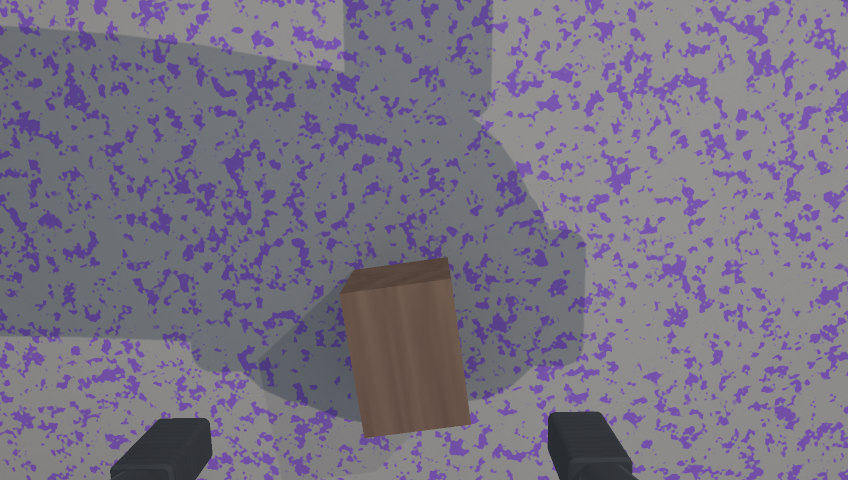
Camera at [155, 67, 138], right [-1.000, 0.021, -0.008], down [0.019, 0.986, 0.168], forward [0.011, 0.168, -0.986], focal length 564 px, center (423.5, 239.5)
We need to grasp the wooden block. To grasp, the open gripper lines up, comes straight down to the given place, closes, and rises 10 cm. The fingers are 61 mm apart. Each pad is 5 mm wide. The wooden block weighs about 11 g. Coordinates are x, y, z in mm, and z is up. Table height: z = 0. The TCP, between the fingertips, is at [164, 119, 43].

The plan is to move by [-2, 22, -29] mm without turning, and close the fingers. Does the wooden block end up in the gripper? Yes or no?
No
